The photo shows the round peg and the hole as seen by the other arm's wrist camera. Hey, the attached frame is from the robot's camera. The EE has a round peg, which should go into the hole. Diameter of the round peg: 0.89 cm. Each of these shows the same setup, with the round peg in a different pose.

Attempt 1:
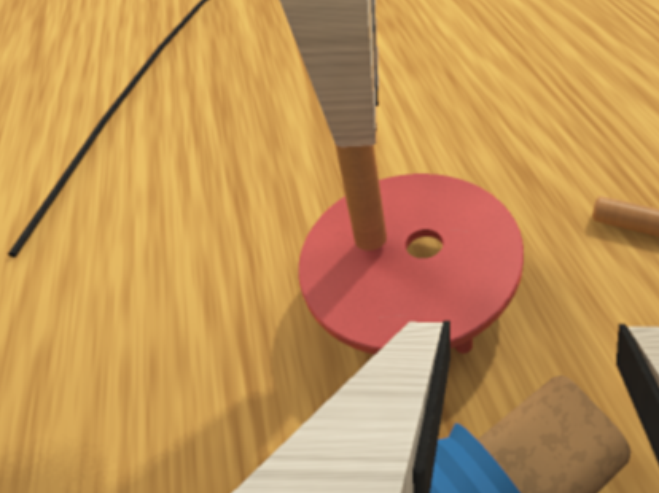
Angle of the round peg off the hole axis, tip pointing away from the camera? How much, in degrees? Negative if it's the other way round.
-3
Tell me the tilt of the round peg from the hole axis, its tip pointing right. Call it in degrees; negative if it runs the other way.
-2
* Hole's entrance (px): (424, 243)
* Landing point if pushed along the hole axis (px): (372, 245)

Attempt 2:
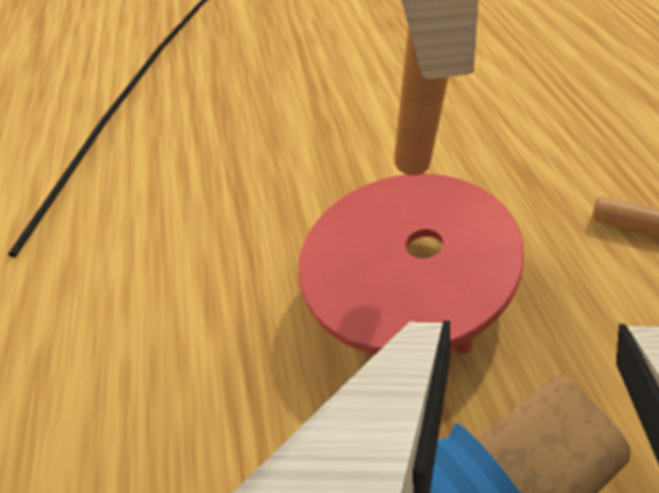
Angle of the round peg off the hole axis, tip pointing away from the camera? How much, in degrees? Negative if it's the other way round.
15
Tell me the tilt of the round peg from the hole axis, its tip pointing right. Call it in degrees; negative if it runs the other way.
-9
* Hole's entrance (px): (424, 243)
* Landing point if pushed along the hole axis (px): (422, 243)
